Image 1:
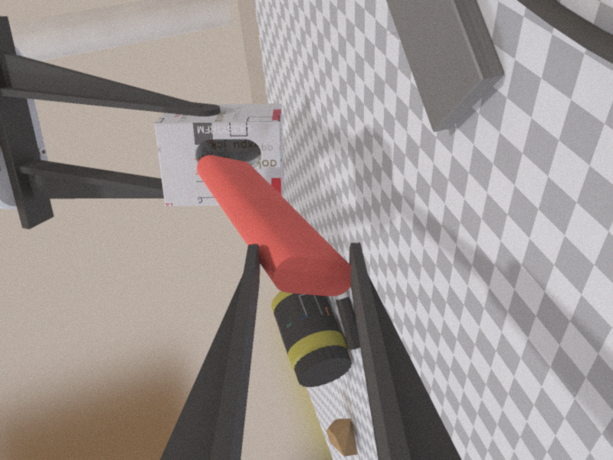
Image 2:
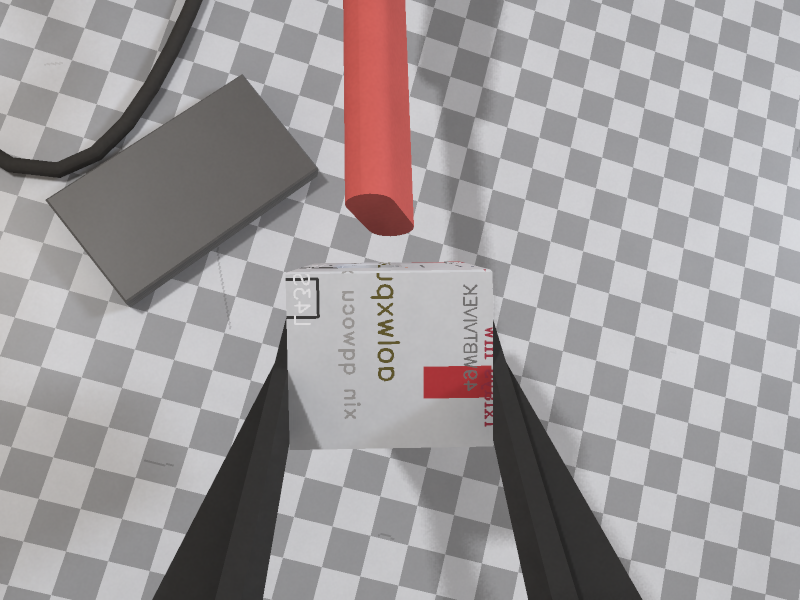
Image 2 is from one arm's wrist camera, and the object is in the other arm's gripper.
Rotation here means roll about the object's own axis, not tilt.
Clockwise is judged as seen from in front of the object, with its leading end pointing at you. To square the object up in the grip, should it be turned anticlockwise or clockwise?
clockwise

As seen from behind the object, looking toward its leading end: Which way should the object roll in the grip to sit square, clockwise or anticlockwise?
anticlockwise

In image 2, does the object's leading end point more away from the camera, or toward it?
toward

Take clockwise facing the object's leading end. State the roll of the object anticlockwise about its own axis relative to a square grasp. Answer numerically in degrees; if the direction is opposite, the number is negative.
19
